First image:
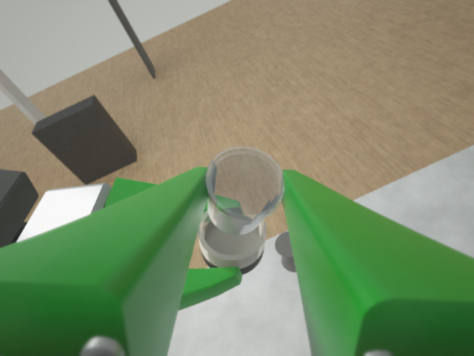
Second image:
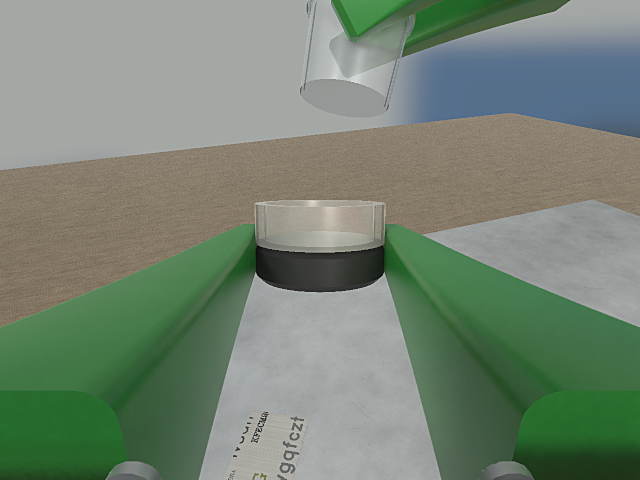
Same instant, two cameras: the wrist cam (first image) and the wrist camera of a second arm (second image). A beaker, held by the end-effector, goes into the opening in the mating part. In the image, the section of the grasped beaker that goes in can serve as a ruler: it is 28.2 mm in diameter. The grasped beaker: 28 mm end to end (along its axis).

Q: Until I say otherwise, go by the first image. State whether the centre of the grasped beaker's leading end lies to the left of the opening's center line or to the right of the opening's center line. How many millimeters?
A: right, 2.2 mm

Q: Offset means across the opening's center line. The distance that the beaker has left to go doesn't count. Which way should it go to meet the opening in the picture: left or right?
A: Left
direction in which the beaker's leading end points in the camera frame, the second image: [-0.19, 0.98, -0.03]
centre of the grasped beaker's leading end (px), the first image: [235, 207]
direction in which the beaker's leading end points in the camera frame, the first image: [-0.17, 0.49, 0.86]

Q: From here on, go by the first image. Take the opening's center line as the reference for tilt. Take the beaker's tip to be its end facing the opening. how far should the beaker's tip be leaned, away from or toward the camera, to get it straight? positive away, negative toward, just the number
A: -12°

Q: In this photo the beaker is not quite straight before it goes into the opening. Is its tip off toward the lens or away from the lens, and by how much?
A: Away from the lens, 12°
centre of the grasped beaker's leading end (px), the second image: [344, 100]
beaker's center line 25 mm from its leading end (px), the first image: [245, 183]
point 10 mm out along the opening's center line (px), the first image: [231, 218]
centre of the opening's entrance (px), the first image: [232, 228]
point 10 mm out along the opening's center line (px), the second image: [320, 171]
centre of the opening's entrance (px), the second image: [320, 202]

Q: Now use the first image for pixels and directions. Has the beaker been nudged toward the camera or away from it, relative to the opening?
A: Toward it

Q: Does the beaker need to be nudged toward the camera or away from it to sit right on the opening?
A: Away from it
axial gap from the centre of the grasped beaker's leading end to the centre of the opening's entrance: 31.9 mm
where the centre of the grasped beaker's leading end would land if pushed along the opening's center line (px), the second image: [343, 202]

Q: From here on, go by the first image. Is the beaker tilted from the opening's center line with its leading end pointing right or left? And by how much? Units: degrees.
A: left, 9°

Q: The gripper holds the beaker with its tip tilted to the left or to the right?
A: The tip is tilted to the left.
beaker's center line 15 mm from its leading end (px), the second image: [353, 53]
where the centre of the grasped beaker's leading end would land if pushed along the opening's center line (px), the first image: [235, 239]
